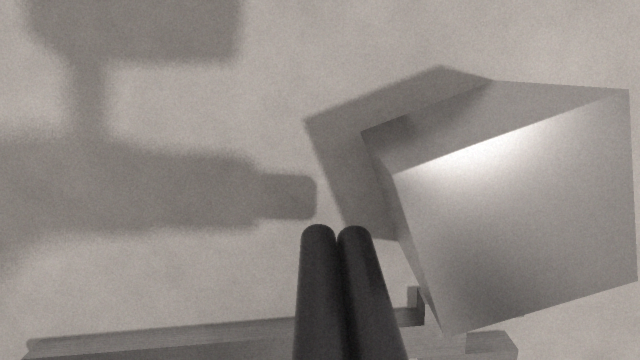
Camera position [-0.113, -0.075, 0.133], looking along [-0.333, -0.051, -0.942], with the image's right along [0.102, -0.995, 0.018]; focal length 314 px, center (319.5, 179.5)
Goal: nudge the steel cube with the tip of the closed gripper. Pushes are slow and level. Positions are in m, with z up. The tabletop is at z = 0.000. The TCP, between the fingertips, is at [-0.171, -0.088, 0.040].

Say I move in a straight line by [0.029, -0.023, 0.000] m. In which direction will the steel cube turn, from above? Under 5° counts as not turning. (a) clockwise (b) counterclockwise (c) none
a

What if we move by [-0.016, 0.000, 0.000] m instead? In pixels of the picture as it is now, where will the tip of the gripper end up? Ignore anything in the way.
[329, 290]

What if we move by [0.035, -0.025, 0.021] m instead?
[458, 183]

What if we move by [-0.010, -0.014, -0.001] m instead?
[370, 277]

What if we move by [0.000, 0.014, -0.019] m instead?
[297, 222]

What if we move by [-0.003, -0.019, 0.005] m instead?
[390, 271]

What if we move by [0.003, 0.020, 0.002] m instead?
[276, 240]
